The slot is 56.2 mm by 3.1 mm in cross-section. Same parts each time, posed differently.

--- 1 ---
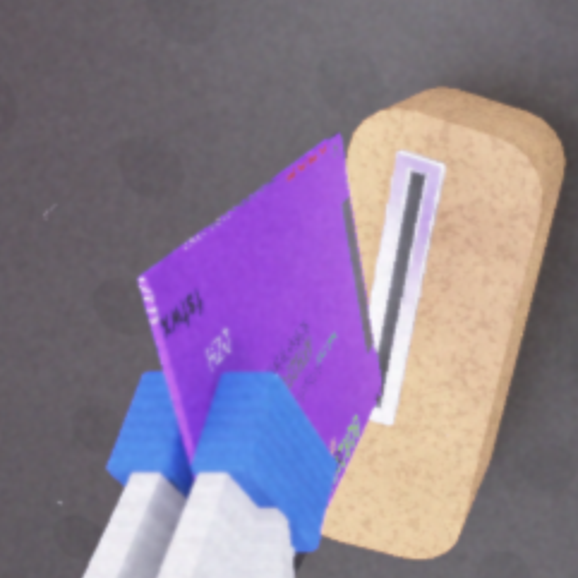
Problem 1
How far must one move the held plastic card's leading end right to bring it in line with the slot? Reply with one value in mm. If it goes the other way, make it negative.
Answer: 2
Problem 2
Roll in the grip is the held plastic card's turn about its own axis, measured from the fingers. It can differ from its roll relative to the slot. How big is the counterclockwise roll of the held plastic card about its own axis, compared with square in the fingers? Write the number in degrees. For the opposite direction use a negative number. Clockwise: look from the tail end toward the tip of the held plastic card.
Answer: 0
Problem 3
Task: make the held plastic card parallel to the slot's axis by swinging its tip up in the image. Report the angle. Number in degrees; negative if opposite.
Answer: -1
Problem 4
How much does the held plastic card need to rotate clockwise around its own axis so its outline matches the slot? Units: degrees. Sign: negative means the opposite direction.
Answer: 18
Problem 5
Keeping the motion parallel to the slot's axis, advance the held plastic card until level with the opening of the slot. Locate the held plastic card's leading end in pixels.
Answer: (378, 253)
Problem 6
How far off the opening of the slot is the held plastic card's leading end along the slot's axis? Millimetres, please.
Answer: 12 mm

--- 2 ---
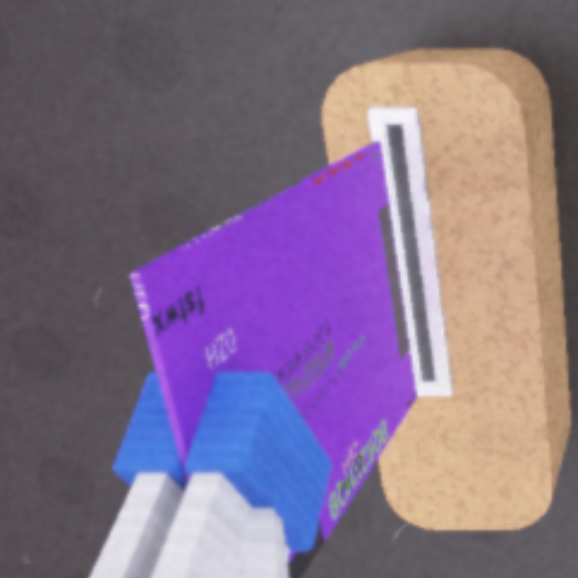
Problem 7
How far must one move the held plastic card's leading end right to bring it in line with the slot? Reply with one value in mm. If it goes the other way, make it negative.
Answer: 0
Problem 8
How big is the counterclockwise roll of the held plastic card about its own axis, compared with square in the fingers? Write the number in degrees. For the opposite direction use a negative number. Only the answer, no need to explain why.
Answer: 0
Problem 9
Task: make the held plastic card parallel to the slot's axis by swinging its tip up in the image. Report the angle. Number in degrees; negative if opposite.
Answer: 0
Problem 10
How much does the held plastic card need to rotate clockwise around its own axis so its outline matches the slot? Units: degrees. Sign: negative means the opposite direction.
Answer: 0
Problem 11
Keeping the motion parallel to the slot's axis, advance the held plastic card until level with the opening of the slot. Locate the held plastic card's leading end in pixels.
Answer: (411, 262)
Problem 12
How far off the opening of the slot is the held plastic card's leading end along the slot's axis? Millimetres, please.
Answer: 10 mm
